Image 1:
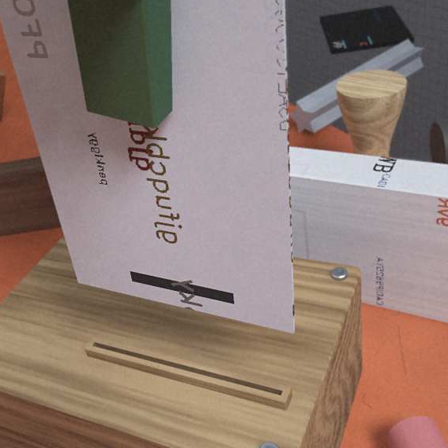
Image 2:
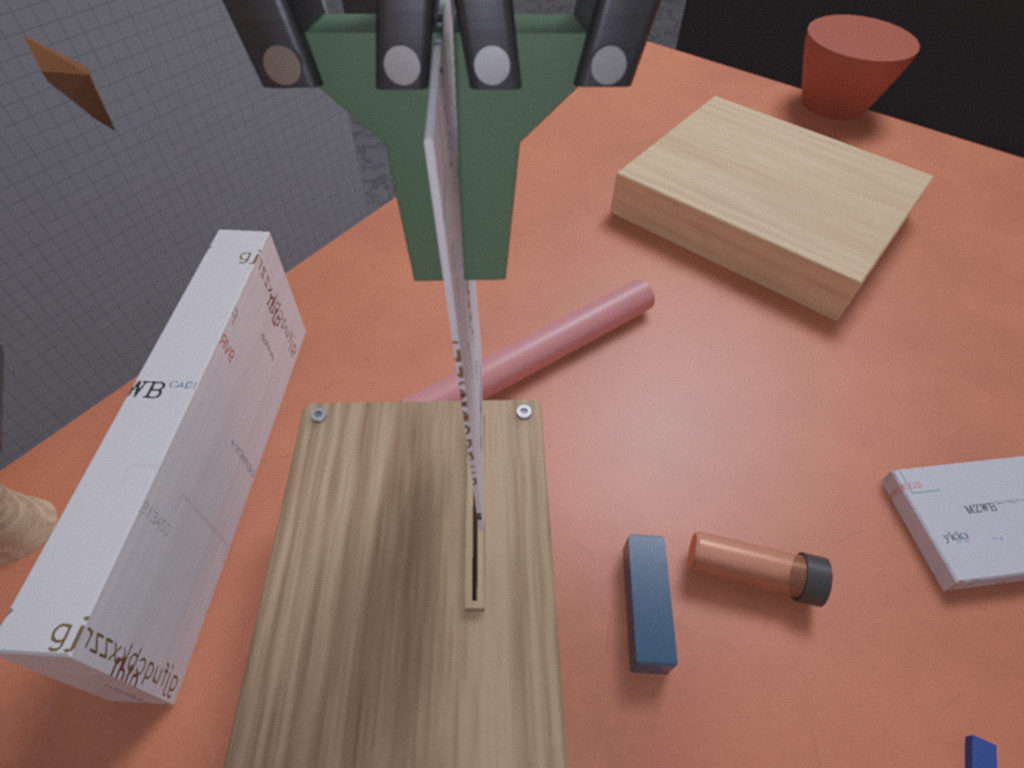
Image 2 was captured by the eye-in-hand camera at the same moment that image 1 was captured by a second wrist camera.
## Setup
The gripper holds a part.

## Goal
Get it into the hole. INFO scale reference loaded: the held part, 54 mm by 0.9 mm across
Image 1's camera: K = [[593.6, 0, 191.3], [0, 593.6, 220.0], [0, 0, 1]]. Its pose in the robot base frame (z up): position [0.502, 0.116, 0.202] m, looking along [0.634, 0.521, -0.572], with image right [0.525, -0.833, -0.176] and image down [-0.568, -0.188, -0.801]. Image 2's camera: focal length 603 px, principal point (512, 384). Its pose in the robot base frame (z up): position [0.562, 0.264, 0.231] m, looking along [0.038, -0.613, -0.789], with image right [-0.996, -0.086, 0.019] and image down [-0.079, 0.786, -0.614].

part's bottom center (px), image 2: (480, 427)

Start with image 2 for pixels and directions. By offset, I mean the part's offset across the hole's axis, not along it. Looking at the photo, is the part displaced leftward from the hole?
No

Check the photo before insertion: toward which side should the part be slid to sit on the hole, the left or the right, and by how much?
The left, 2.1 mm
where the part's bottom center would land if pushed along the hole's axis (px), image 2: (482, 478)
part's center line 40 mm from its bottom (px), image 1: (149, 147)
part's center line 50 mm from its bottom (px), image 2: (462, 258)
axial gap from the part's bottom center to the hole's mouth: 25.0 mm
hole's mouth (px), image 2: (475, 497)
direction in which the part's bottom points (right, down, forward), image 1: [0.12, 0.82, 0.56]
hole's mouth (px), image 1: (180, 366)
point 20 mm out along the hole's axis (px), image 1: (164, 310)
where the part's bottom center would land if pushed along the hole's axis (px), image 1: (196, 377)
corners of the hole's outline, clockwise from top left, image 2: (473, 416), (478, 415), (477, 596), (471, 597)

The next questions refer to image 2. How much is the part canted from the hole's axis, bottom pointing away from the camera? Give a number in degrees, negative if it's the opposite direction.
-3

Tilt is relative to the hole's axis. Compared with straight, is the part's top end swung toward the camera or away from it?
The top end is swung away from the camera.
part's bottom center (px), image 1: (178, 305)

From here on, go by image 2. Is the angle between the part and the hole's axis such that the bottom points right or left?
right
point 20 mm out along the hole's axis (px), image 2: (473, 458)
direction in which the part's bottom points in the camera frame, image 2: [0.02, 0.65, 0.76]

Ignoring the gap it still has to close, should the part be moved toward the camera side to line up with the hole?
Yes

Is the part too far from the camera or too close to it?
Too far from the camera, by 5.6 mm.

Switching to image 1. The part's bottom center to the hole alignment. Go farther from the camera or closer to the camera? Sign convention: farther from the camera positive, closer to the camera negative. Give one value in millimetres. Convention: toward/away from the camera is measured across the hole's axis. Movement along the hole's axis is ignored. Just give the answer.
5.0

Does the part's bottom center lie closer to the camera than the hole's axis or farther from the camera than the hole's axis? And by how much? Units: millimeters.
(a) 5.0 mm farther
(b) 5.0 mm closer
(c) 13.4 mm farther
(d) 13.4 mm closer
b

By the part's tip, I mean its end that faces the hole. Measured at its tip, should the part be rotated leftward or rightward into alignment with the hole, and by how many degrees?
Rightward, 3°

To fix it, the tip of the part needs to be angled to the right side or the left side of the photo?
It needs to be angled to the right side.
